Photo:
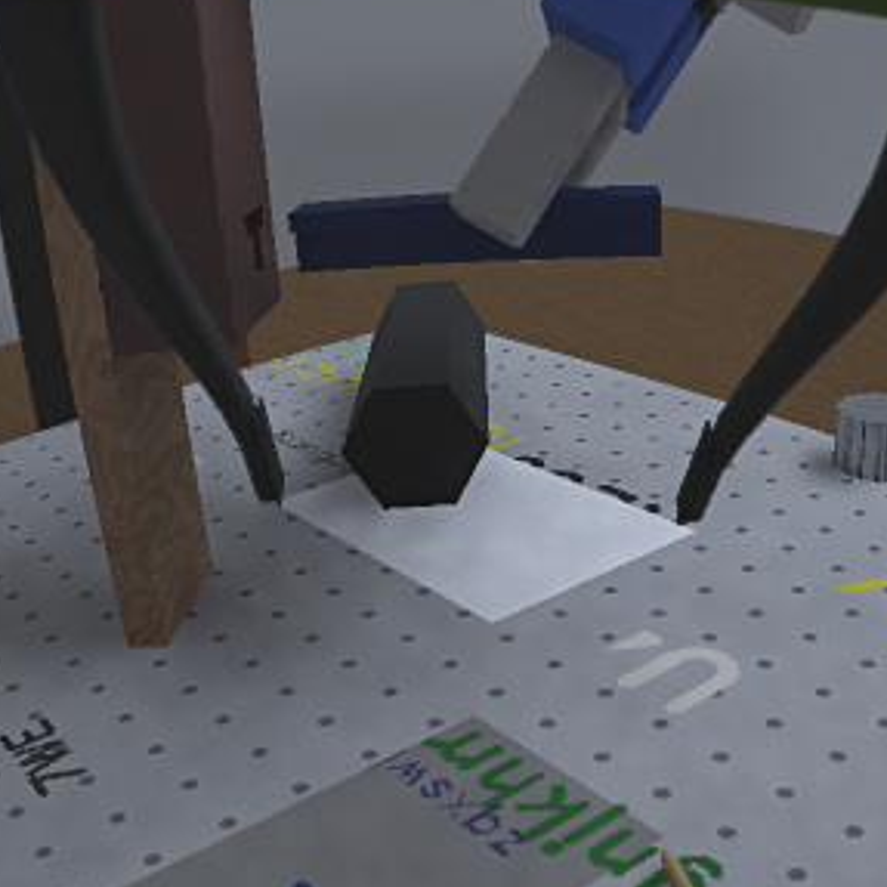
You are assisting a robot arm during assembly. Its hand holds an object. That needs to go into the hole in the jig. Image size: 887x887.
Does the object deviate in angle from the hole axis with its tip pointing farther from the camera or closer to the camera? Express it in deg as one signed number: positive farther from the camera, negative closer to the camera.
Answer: 0

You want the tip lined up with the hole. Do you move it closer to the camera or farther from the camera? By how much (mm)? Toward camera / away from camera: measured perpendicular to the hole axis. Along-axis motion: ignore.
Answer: Hard to tell from this view: somewhere between 6 mm closer and 4 mm farther. A closer look or another angle would help.
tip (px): (298, 239)
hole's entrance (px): (256, 243)
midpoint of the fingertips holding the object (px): (493, 238)
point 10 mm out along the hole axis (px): (302, 239)
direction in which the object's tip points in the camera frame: [-1.00, 0.02, 0.07]
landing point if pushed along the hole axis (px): (256, 243)
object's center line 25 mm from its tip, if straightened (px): (415, 231)
